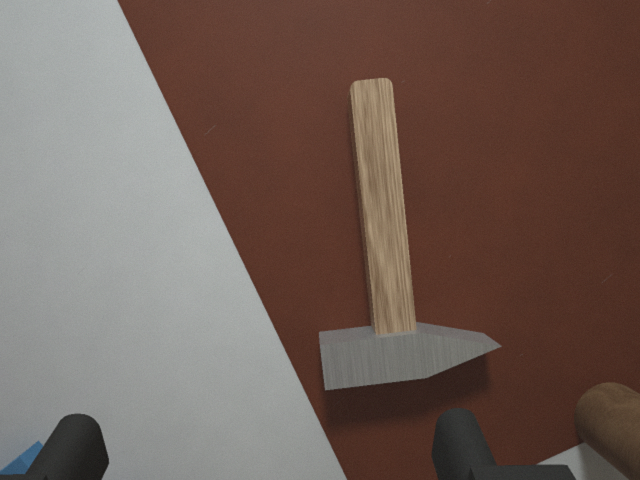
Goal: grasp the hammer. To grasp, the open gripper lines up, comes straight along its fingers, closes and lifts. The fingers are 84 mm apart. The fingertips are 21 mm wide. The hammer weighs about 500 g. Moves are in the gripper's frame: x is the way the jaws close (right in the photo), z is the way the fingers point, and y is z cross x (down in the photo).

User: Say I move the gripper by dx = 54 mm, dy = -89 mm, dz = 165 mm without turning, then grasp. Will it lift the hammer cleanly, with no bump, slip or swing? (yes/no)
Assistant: no
